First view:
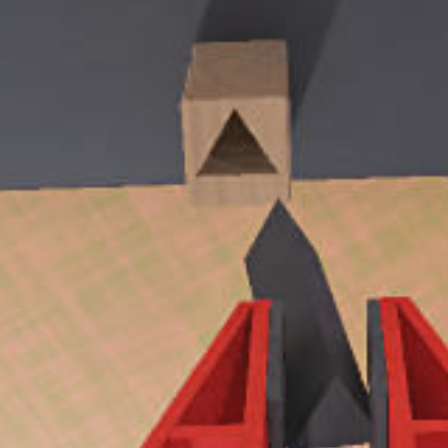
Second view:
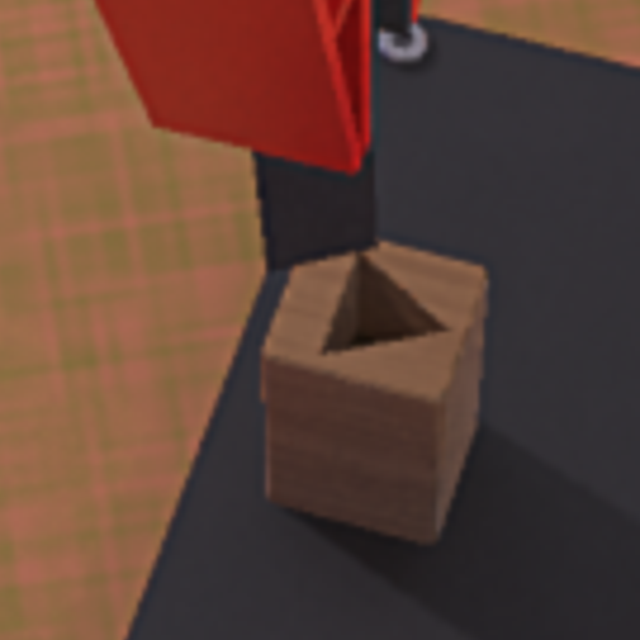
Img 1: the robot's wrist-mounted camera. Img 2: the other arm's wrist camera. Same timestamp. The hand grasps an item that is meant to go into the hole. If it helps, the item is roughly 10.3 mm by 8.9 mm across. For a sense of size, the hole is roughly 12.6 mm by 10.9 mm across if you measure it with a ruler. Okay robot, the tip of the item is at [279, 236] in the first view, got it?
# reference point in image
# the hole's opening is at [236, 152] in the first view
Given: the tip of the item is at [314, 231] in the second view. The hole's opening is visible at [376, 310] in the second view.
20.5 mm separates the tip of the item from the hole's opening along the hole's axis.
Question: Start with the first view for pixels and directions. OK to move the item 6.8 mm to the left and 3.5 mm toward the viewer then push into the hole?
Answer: Not yet. Tilt the item's back end 8° to the left, pivoting on its tip. Then make that move, and push it straight in.
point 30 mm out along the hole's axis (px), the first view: [228, 242]
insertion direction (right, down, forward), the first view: [-0.02, -0.33, 0.94]
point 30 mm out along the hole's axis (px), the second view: [381, 123]
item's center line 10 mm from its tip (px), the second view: [310, 179]
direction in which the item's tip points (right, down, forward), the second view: [0.09, 0.35, 0.93]
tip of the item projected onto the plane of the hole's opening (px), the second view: [314, 355]
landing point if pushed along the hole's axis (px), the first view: [280, 176]
